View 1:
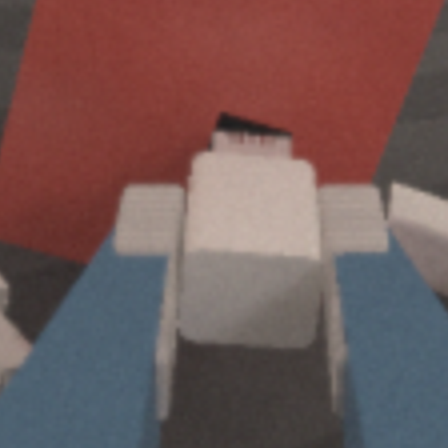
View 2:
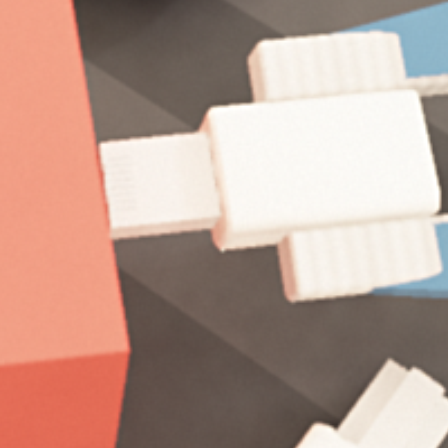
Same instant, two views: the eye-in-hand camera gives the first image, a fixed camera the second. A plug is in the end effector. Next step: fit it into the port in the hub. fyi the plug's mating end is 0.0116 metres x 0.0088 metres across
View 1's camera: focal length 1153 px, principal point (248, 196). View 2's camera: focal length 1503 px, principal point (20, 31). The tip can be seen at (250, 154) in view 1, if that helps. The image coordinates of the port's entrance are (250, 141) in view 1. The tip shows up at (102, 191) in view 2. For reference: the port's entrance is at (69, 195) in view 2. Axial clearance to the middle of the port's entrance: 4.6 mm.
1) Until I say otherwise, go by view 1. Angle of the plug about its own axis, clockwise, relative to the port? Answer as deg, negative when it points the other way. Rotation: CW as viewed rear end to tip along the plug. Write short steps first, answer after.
Across its tip, its midline runs from (212, 151) to (287, 157)
Matched to the port, that would run from (214, 143) to (285, 164)
So it's rolled about 13° counterclockwise
Final answer: -13

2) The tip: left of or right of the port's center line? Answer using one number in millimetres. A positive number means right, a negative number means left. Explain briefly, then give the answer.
Tip at (250, 154), port at (250, 141)
Gap along the axis ≈ 4.6 mm
Pushed straight in, it lands at (250, 142)
Its miss has a component of 0.0 px left
Scale that way ≈ 6.29 px/mm
Offset = 0.0 / 6.29 = 0.0 mm
Final answer: 0.0
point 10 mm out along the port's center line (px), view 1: (250, 168)
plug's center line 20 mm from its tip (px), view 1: (250, 212)
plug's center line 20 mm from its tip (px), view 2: (248, 176)
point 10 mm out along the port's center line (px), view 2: (142, 187)
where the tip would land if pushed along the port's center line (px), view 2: (68, 195)
